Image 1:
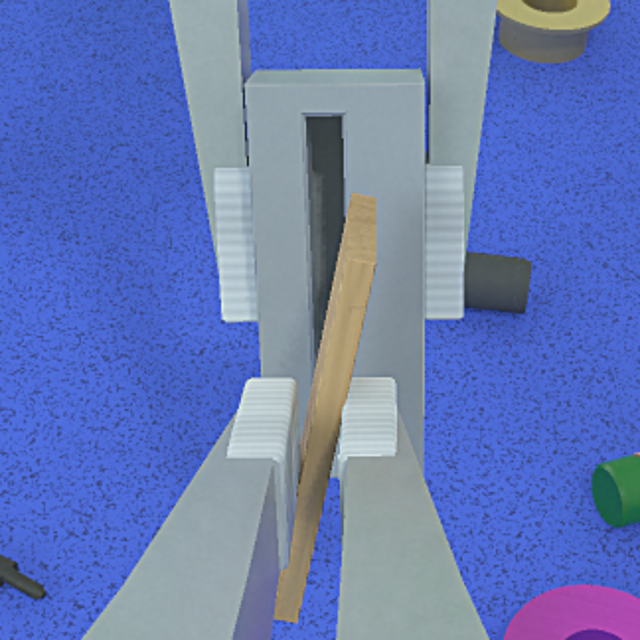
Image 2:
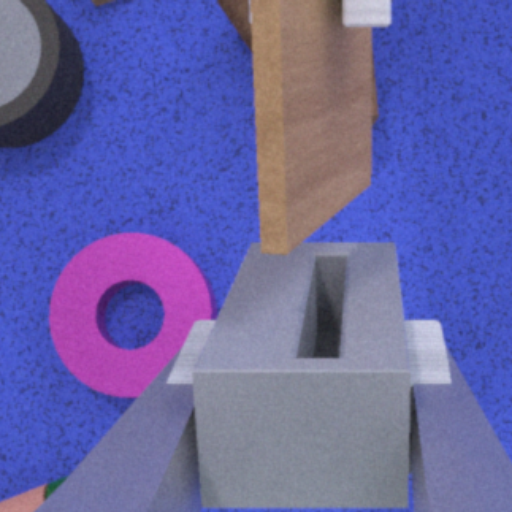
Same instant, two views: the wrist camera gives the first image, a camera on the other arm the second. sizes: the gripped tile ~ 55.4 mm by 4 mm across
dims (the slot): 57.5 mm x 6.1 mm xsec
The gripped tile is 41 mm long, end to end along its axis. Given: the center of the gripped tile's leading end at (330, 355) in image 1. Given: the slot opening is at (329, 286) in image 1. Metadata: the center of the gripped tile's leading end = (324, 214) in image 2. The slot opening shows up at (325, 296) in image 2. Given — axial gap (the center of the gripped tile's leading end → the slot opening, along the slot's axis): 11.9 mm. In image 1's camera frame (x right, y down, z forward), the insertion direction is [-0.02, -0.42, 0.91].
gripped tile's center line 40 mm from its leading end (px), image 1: (320, 451)
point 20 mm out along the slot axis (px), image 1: (324, 321)
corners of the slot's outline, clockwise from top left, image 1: (305, 116), (342, 116), (350, 437), (317, 438)
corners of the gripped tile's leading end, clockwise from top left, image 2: (261, 253), (351, 184), (371, 185), (287, 255)
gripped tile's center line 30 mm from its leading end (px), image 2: (321, 28)
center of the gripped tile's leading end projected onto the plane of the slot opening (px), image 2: (325, 281)
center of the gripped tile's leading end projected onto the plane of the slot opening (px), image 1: (332, 333)
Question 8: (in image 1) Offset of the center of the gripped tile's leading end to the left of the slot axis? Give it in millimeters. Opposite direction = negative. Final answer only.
-2
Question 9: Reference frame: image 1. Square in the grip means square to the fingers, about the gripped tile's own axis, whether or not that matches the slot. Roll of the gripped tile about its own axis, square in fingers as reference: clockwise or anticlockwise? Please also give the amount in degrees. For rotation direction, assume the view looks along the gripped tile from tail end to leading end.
clockwise, 13°
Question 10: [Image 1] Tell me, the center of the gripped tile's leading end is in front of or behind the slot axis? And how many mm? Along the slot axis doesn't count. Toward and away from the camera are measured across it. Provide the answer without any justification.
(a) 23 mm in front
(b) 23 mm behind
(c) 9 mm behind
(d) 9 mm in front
c
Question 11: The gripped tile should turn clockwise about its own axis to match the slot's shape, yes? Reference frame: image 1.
no
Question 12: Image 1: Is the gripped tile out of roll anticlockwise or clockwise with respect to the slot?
clockwise
